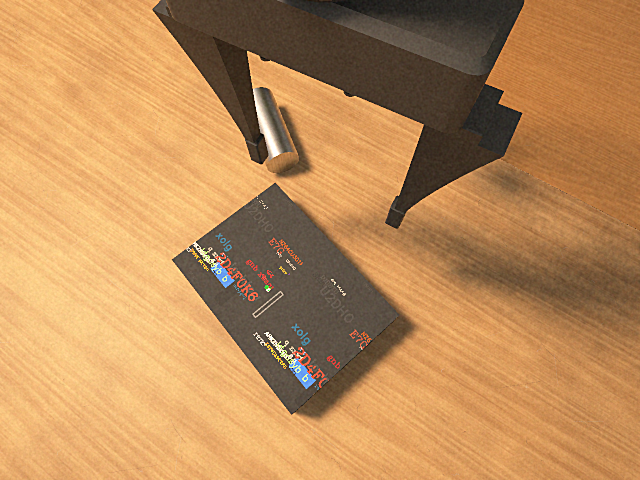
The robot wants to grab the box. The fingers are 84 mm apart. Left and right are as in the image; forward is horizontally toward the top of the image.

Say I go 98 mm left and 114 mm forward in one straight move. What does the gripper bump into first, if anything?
Nothing
